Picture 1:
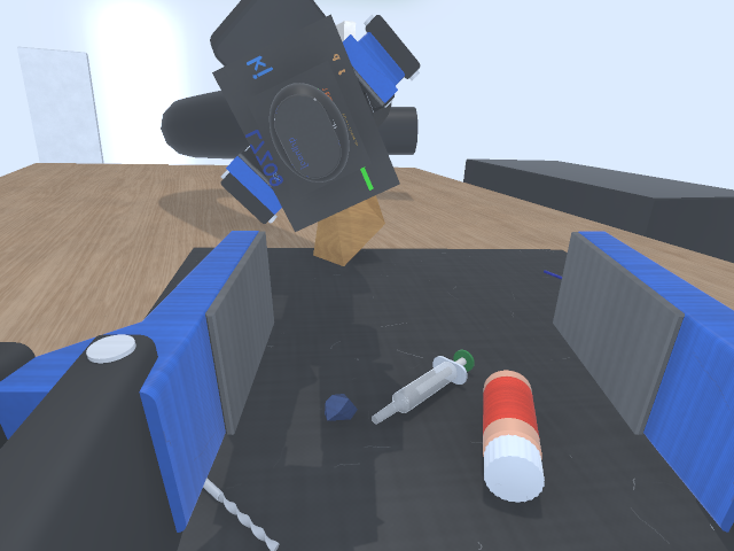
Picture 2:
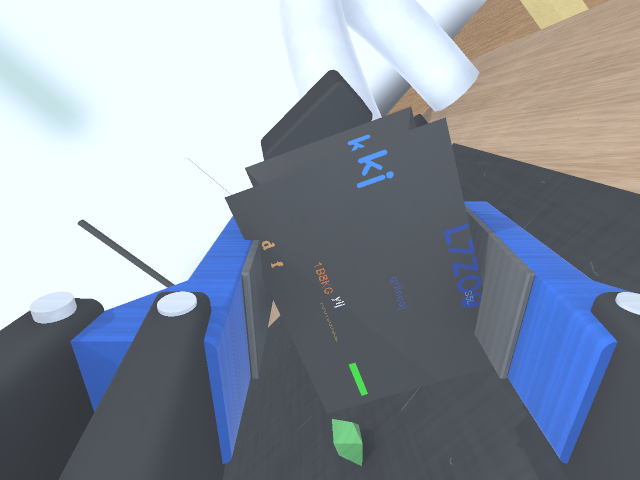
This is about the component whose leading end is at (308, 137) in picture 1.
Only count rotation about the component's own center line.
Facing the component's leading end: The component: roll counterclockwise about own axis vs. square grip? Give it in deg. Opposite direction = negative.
-20
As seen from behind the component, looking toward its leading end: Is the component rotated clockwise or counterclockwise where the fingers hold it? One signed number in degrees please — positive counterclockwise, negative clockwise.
20
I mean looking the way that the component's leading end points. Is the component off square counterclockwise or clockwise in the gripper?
counterclockwise
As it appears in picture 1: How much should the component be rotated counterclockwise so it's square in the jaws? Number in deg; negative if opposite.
20
